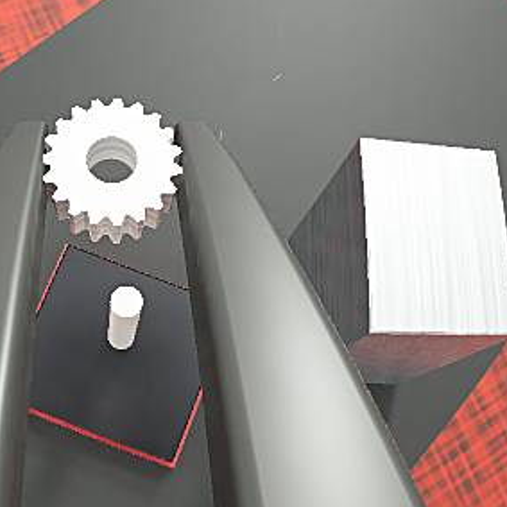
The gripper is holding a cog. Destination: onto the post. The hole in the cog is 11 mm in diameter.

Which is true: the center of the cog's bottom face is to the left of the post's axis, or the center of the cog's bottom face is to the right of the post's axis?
left
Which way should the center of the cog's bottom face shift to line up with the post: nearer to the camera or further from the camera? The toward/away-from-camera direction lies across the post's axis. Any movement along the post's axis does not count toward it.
nearer
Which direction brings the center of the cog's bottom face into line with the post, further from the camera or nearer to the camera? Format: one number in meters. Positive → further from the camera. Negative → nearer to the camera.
-0.017
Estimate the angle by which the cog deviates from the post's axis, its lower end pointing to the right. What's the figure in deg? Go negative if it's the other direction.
0
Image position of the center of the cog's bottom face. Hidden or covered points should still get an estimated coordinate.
(111, 180)
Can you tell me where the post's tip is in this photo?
(126, 301)
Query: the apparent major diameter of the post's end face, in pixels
32
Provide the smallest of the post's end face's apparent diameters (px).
30
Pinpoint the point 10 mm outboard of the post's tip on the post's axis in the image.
(128, 292)
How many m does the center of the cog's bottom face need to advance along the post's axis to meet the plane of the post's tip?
Can't tell exactly when looking along the axis: roughly 0.026 to 0.046 m. A look from the side would settle it.
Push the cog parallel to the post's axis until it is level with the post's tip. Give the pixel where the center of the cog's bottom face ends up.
(108, 241)
